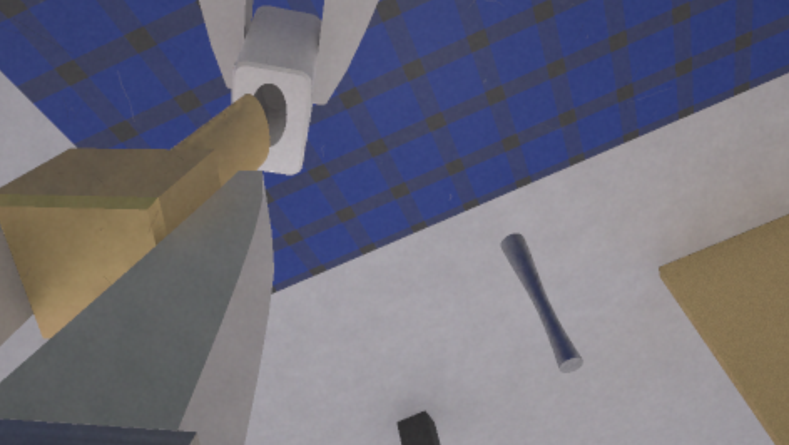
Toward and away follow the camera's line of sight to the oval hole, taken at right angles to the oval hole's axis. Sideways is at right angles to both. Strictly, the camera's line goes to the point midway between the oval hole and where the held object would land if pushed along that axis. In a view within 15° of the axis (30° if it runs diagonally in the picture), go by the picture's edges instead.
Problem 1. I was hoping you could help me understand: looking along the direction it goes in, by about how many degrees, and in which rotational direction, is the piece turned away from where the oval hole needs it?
15° counterclockwise
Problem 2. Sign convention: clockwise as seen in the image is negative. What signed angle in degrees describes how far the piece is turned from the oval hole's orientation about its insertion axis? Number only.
15
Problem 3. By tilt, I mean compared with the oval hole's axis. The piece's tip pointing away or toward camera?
away
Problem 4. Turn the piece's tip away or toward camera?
toward
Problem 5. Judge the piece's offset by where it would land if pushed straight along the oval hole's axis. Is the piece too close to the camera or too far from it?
Too close
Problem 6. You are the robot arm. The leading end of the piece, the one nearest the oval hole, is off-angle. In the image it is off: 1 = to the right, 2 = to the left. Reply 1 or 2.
1
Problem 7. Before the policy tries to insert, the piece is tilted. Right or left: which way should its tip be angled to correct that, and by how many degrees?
Left, 13 degrees
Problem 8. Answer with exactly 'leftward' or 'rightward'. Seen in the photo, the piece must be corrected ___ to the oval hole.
rightward
